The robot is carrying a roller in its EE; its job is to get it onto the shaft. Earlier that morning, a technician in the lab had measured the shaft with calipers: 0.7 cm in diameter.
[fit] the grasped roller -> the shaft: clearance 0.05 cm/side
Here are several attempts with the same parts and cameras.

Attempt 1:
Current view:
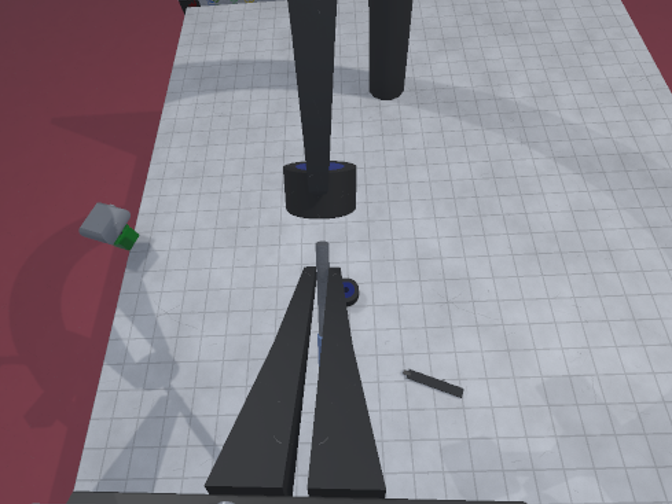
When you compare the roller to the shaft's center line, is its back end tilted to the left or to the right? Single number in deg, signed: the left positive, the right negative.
0
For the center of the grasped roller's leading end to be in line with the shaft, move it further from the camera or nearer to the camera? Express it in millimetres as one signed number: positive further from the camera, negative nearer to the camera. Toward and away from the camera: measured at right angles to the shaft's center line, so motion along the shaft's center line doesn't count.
0.0
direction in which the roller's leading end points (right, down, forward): [0.00, 0.90, 0.44]
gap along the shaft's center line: 18.1 mm

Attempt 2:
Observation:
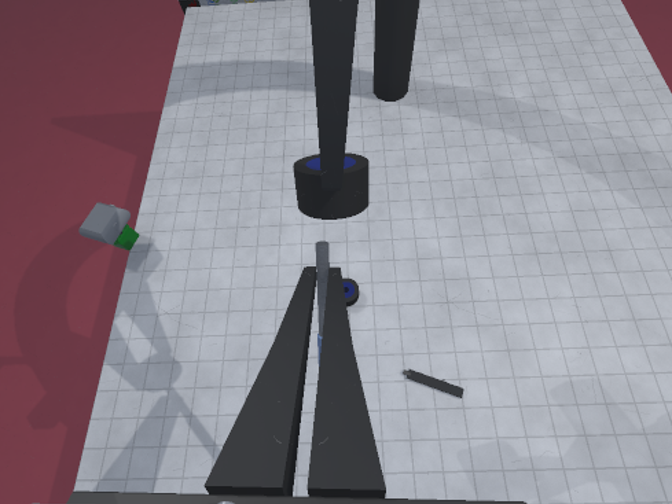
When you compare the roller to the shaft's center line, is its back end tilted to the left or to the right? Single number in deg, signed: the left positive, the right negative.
3
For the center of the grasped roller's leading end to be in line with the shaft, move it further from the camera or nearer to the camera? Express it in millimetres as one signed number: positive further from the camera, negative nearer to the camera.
2.6
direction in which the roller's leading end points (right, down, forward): [0.05, 0.84, 0.55]
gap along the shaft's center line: 20.5 mm

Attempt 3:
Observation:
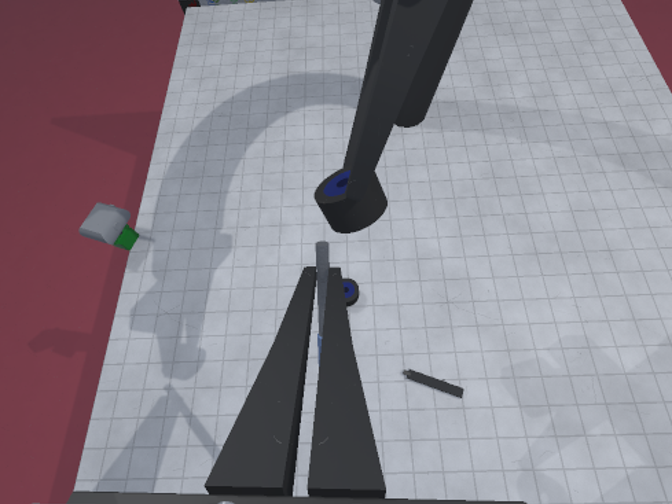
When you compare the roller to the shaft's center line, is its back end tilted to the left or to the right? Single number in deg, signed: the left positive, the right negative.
25
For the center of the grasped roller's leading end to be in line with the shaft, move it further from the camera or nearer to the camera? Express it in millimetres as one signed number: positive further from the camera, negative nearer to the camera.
-19.0
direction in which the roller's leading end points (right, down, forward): [0.42, 0.68, 0.60]
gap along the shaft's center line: 10.0 mm

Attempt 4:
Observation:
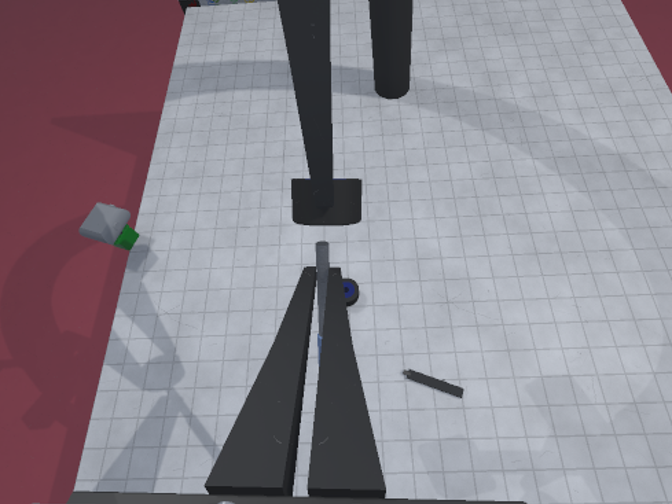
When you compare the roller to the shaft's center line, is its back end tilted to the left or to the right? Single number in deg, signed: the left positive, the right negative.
-1
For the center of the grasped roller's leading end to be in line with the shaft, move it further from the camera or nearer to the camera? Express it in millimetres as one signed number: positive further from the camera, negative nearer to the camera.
0.2
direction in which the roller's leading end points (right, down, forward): [0.00, 0.96, 0.27]
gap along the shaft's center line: 11.8 mm

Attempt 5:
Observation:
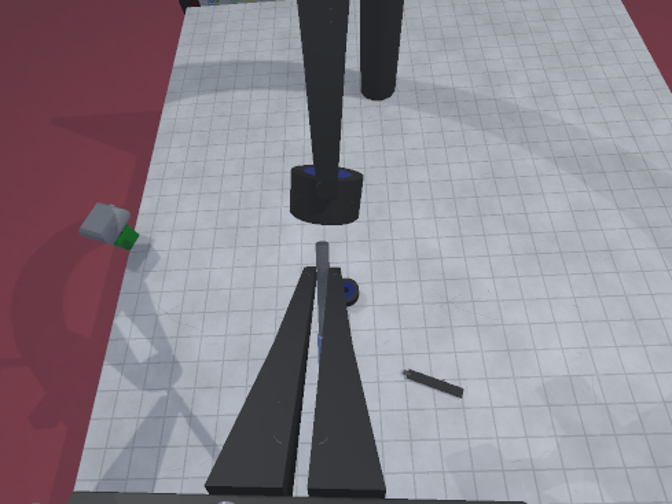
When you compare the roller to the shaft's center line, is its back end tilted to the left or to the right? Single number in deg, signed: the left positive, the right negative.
-6
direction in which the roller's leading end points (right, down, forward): [-0.10, 0.89, 0.45]
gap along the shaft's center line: 15.5 mm

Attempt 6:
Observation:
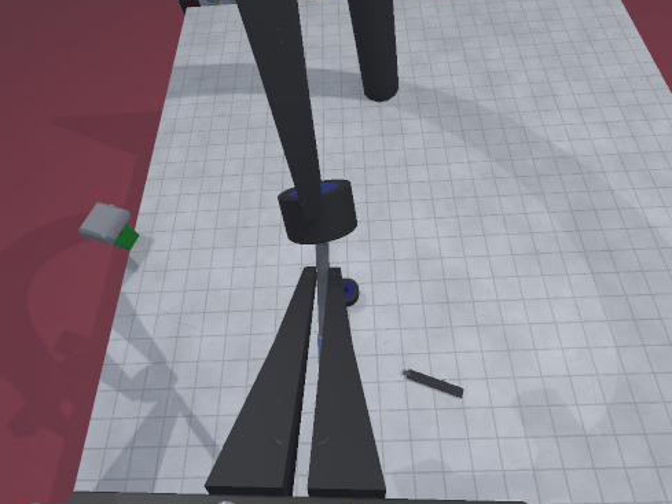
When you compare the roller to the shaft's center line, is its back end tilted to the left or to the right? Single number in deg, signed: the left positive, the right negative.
10
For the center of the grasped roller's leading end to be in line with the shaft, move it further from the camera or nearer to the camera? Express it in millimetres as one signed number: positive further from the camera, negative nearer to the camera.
7.9
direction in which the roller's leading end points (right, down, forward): [0.17, 0.89, 0.43]
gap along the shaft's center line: 9.5 mm

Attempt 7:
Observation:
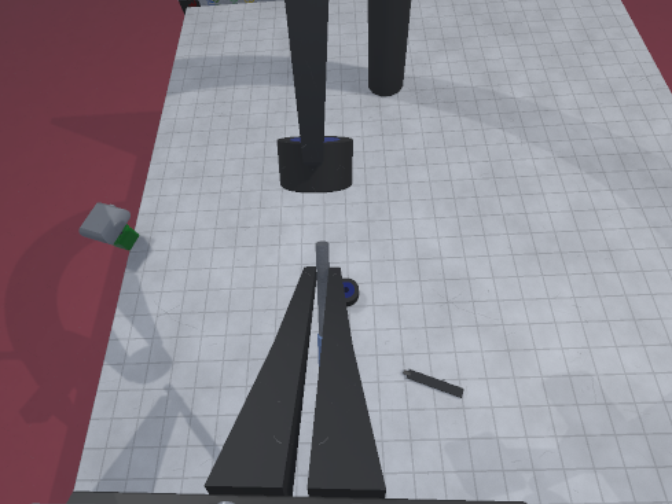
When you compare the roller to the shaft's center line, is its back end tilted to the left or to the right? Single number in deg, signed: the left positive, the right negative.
0
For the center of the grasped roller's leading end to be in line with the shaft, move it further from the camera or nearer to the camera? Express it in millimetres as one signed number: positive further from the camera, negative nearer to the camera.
0.1
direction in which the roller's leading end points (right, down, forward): [0.00, 0.90, 0.44]
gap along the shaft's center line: 29.9 mm

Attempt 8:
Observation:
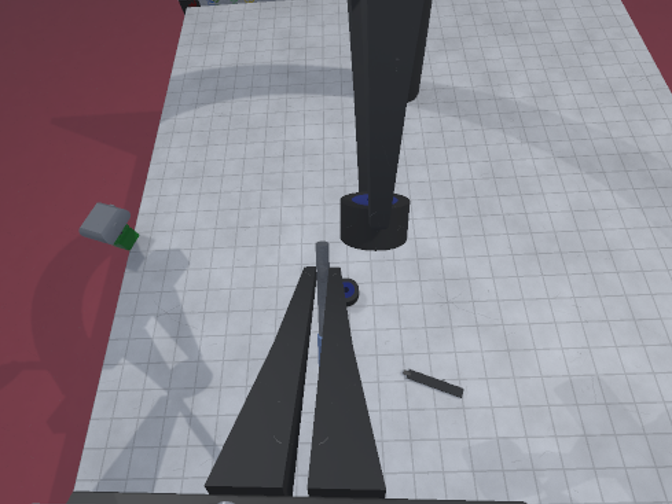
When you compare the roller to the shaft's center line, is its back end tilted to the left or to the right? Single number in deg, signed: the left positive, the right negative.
0
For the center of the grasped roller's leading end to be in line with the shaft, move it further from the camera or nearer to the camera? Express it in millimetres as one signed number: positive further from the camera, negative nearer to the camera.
-2.2
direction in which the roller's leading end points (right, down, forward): [0.00, 0.90, 0.44]
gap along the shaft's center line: 1.8 mm
